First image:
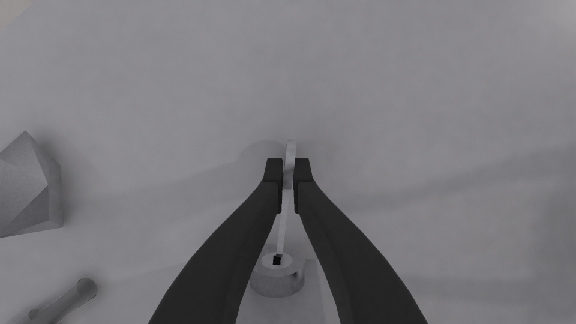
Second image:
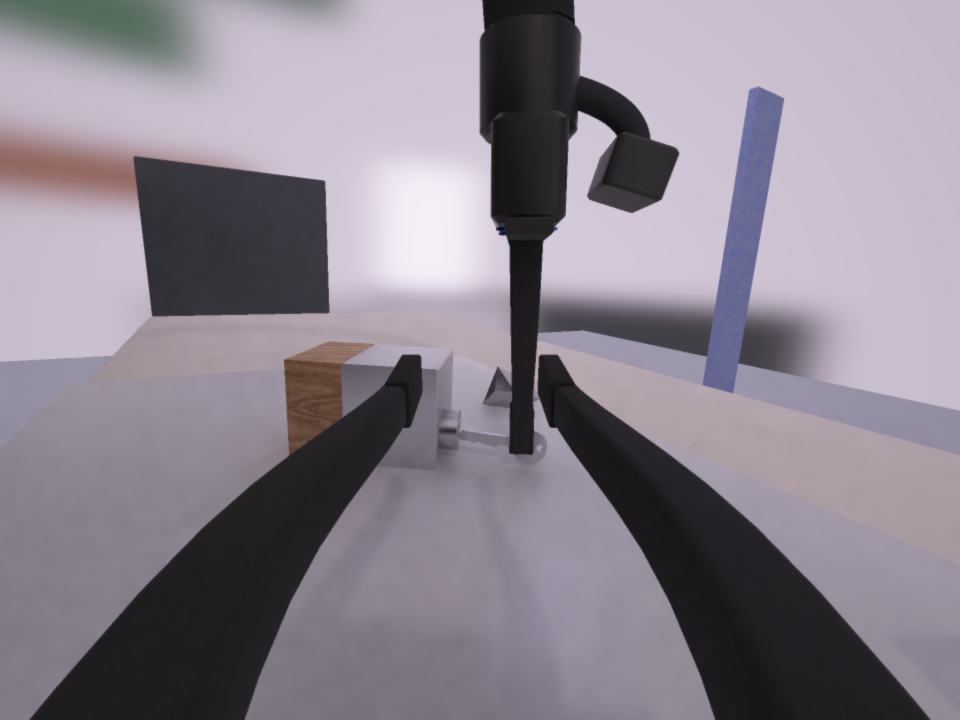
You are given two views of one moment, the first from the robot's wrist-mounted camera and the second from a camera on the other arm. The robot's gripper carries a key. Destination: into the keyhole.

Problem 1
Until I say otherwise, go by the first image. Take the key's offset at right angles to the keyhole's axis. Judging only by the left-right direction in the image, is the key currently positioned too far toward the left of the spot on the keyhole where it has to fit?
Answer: No

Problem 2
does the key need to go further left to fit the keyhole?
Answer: yes

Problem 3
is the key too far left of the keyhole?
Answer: no

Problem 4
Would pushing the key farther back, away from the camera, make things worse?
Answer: Yes

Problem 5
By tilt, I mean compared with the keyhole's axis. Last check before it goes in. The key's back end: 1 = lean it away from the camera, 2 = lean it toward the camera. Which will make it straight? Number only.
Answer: 2

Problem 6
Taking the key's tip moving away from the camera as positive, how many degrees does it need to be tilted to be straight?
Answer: 2°

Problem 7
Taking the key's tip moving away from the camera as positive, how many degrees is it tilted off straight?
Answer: -2°

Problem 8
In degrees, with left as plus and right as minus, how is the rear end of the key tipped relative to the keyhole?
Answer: -6°

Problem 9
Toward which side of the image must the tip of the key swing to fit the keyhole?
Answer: Right

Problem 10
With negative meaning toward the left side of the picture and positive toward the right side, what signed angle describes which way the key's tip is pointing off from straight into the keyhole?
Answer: -6°
